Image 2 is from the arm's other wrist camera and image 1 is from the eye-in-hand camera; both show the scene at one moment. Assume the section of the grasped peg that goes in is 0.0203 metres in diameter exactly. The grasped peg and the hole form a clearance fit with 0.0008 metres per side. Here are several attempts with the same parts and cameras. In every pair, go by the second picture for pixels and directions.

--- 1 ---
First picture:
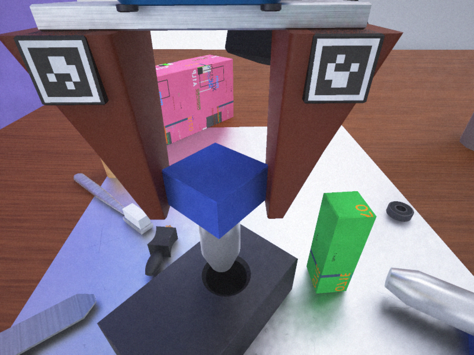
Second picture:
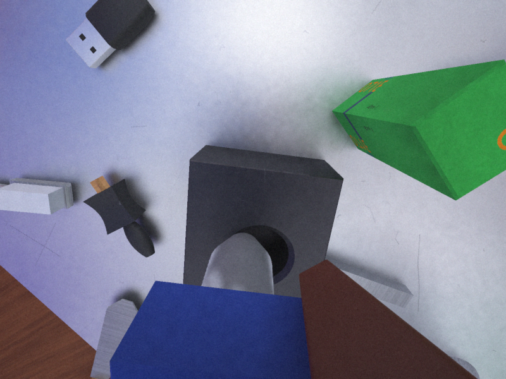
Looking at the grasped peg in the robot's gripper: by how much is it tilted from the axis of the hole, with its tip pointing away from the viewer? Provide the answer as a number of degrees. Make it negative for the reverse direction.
0.0

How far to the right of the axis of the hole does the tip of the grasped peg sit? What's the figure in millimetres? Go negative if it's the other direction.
-6.2

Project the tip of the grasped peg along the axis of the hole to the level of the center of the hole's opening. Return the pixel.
(242, 247)

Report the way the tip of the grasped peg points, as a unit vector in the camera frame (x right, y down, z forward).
[0.02, -0.31, 0.95]

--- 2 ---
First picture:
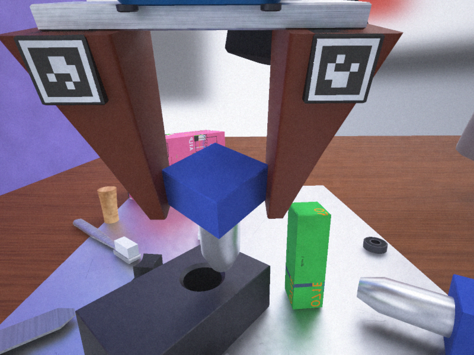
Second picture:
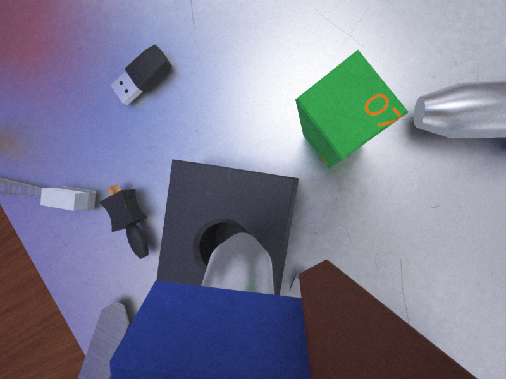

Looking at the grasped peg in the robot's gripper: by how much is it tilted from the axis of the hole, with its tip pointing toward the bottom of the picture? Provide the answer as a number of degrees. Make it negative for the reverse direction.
-15.9

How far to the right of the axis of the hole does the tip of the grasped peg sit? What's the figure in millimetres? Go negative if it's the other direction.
10.8

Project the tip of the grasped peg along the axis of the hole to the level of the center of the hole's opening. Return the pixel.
(248, 241)

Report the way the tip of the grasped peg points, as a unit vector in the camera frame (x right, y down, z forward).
[0.02, -0.31, 0.95]

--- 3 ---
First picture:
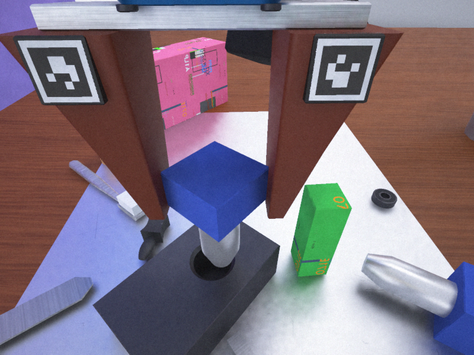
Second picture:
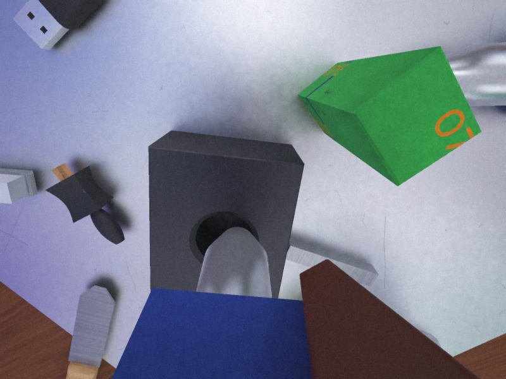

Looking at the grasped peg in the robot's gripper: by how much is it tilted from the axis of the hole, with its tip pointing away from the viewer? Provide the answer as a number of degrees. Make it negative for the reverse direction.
0.0

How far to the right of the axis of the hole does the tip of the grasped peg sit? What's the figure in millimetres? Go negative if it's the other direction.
4.6

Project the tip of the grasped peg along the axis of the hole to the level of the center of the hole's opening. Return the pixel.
(237, 237)

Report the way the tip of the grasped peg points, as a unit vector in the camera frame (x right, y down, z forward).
[-0.02, -0.37, 0.93]
